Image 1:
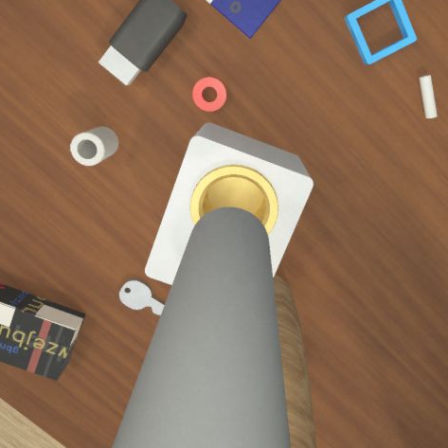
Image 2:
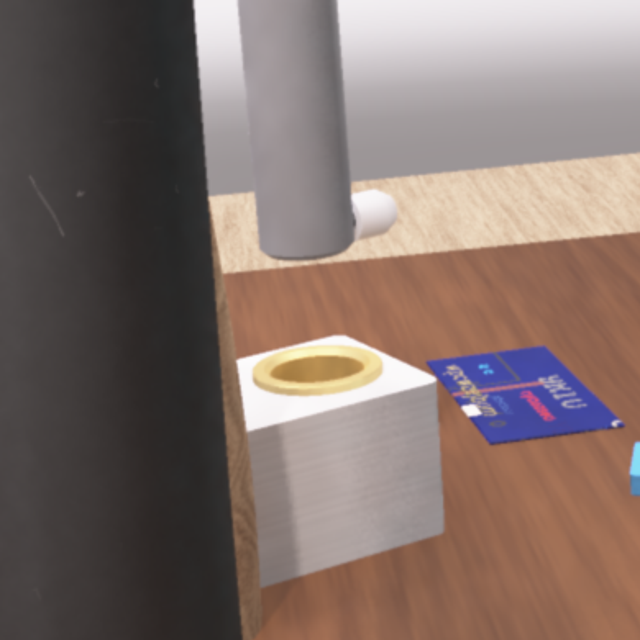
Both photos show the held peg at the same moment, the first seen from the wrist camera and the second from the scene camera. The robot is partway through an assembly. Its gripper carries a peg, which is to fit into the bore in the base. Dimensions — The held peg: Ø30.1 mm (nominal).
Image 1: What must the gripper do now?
It's lined up and straight, so slide it straight in.
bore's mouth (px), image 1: (234, 209)
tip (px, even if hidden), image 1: (229, 242)
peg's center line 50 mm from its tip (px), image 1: (219, 321)
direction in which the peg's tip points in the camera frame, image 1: [0.00, -0.23, 0.97]
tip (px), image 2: (307, 249)
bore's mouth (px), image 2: (316, 364)
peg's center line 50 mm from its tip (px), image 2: (294, 92)
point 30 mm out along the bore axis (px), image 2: (309, 275)
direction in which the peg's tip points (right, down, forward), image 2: [0.10, 0.94, 0.33]
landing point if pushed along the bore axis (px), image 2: (316, 364)
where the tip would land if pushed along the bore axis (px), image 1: (233, 209)
